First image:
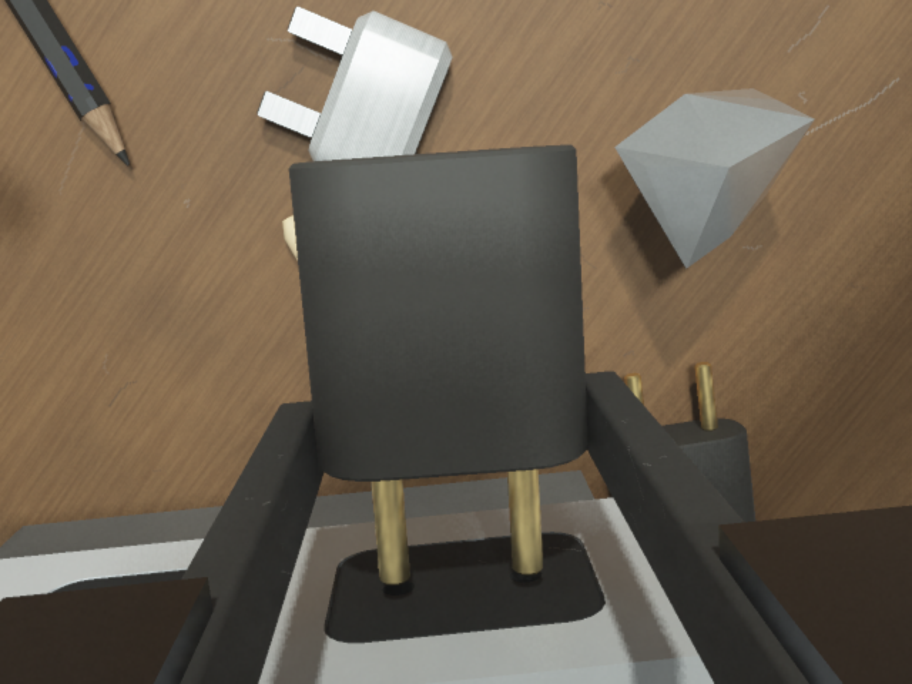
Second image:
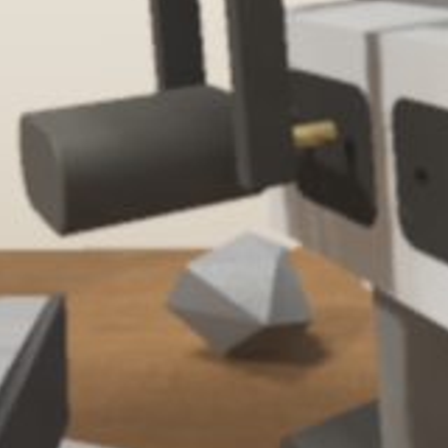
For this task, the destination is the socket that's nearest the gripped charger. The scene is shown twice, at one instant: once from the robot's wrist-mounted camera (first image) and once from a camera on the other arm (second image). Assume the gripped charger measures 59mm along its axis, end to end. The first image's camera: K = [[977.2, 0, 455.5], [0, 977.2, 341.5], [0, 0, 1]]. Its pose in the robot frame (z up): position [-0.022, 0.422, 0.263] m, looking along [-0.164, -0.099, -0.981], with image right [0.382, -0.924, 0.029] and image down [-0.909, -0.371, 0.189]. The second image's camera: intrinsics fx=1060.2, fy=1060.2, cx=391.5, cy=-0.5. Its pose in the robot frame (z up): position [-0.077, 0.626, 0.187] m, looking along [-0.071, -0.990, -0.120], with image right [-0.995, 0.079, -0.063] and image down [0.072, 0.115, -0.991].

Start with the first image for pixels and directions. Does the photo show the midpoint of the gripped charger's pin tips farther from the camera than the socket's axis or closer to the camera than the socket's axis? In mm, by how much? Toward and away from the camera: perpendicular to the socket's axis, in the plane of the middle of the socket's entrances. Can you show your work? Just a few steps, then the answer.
The first image: tip at (461, 575), socket at (462, 581)
The second image: tip at (312, 123), socket at (328, 144)
Let g be the gap along the axis, d the offset away from the first image's camera, and s the offset to the right in the first image
s ≈ 0.0 mm
In the first image it looks 0.9 mm out along the axis: 0.91 g + 0.42 d = 0.9
In the second image it looks -5.2 mm across the axis (down is positive): 0.96 d - 0.27 s = -5.2
Solving: g = 3.5 mm, d = -5.4 mm
Final answer: Closer, 5.4 mm
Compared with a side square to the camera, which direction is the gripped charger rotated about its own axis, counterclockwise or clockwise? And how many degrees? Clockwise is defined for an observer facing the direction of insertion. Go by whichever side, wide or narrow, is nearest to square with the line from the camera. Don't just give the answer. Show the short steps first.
Across its tip, its midline runs from (380, 581) to (542, 569)
Square to the camera, that would run from (380, 581) to (542, 569)
So it's rolled about 0°
Final answer: 0°
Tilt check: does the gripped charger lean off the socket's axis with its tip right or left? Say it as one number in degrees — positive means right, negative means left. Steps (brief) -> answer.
Tip at (461, 575)
50 mm back along its center line: (437, 224)
If it were straight, that would be at (426, 224)
The difference has a component of 10.6 px right
At about 7.55 px/mm, that's 10.6 / 7.55 = 1.4 mm
Its back end leans asin(1.4 / 50) = 2° that way, so its tip points left
Final answer: -2
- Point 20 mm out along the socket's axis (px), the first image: (449, 453)
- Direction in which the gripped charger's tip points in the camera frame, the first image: [0.07, 0.98, 0.20]
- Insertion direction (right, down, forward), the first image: [0.09, 0.98, 0.19]
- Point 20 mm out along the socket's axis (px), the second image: (246, 162)
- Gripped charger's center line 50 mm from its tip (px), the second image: (86, 164)
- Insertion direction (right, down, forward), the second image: [0.84, -0.12, 0.53]
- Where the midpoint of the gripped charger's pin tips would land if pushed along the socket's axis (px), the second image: (326, 120)
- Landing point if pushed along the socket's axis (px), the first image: (464, 597)
